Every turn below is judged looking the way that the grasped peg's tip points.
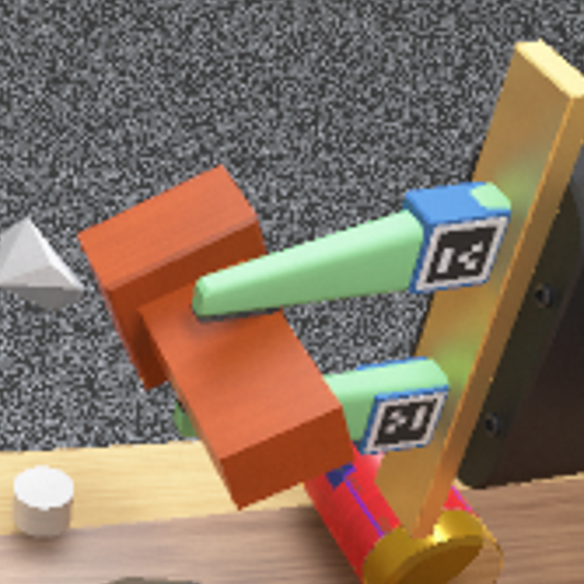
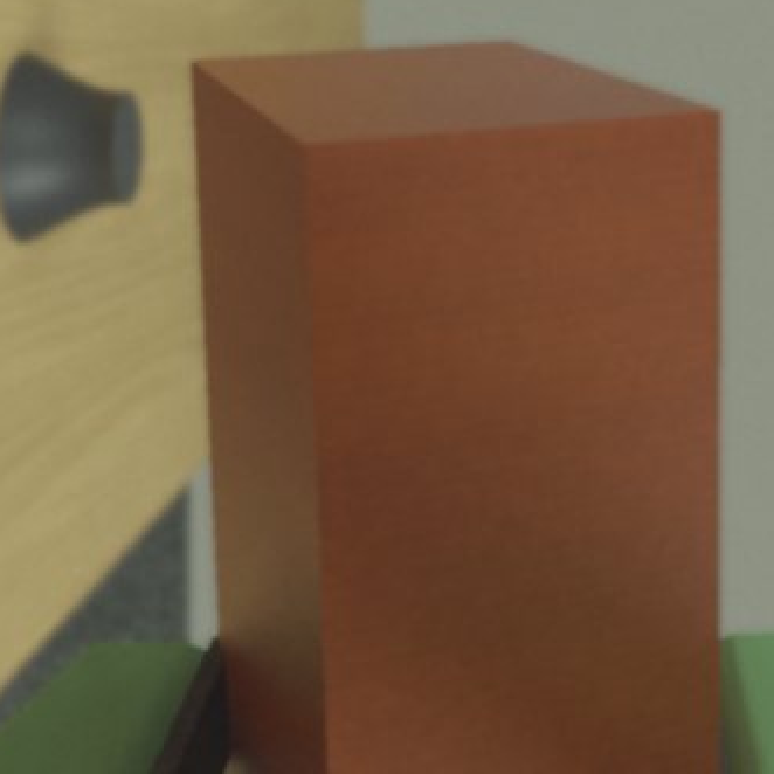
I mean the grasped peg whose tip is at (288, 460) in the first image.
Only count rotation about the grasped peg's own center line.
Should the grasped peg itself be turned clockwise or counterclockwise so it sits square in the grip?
counterclockwise
